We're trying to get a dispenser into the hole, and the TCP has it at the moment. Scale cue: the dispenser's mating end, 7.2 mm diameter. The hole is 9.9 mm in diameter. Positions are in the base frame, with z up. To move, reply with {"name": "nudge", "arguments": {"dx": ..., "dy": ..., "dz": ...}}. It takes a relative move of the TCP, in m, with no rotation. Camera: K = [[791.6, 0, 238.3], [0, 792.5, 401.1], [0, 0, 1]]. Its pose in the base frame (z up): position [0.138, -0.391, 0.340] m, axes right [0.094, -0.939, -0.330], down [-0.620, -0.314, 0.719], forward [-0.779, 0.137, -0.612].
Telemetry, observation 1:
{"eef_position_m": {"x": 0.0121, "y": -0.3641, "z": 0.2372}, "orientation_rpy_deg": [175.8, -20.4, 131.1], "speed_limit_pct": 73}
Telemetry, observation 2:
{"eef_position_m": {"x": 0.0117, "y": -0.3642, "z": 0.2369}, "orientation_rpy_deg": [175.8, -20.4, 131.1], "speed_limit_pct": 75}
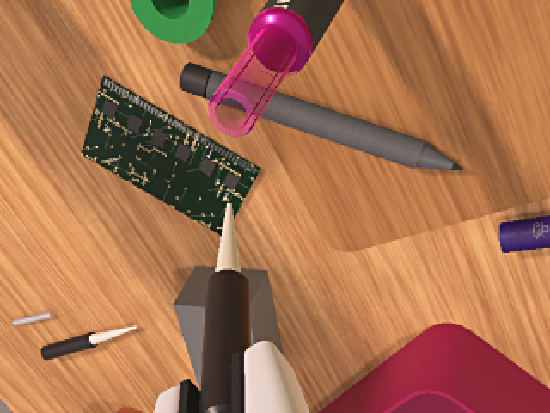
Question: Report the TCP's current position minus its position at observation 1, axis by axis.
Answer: {"x": -0.0004, "y": -0.0001, "z": -0.0003}
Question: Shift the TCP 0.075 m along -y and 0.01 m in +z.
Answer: {"name": "nudge", "arguments": {"dx": 0.0000, "dy": -0.0750, "dz": 0.0100}}
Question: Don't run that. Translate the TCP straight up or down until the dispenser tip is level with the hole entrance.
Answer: {"name": "nudge", "arguments": {"dx": 0.0000, "dy": 0.0000, "dz": -0.0232}}
